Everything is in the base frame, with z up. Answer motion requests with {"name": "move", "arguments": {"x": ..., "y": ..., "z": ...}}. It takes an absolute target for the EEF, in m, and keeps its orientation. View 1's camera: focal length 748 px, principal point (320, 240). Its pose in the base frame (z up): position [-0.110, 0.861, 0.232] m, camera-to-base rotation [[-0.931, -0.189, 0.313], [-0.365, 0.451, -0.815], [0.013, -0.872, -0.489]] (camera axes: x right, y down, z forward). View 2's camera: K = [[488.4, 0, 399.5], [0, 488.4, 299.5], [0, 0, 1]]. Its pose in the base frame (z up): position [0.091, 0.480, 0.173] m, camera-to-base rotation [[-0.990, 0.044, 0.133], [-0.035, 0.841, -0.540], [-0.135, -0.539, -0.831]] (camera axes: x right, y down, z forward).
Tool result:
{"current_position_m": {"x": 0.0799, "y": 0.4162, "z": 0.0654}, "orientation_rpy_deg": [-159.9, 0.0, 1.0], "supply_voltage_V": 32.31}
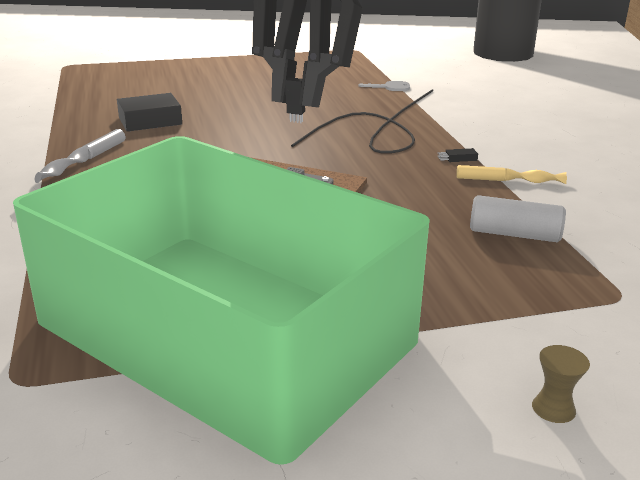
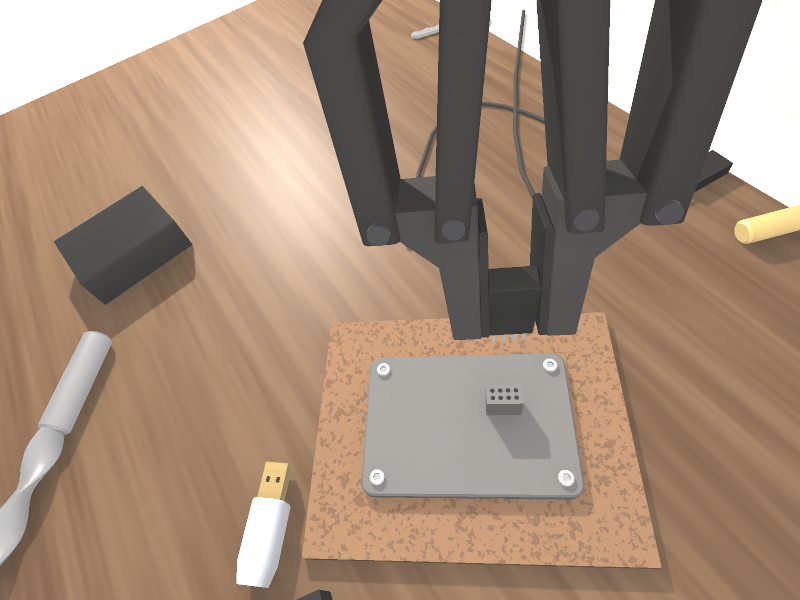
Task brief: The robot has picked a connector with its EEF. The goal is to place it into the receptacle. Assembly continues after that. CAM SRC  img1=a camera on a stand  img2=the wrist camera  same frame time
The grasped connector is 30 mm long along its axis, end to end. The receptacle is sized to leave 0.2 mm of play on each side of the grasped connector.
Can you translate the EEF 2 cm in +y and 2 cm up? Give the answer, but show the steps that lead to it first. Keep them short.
Now at {"x": 0.0799, "y": 0.4162, "z": 0.0654}
Move by {"x": 0.0000, "y": 0.0200, "z": 0.0200}
x: 0.0799 + 0.0000 = 0.0799
y: 0.4162 + 0.0200 = 0.4362
z: 0.0654 + 0.0200 = 0.0854
So: {"name": "move", "arguments": {"x": 0.0799, "y": 0.4362, "z": 0.0854}}
